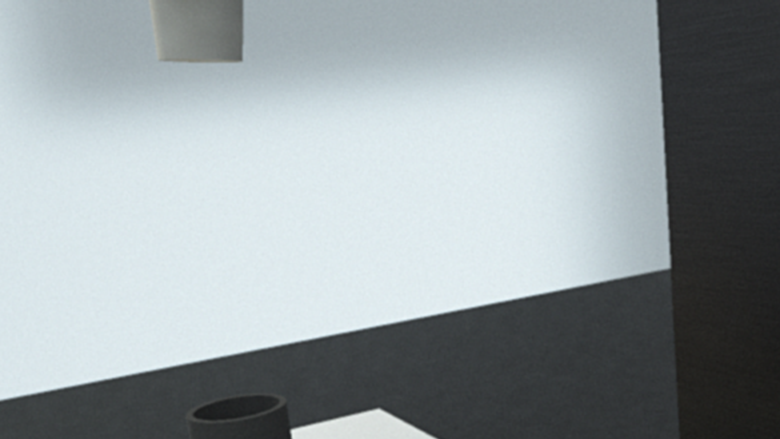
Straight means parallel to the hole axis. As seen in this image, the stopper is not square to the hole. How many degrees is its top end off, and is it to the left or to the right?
6 degrees, to the right

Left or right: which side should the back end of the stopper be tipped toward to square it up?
Left

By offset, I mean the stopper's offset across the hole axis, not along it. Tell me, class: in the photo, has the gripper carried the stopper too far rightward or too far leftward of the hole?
It has carried it too far rightward.
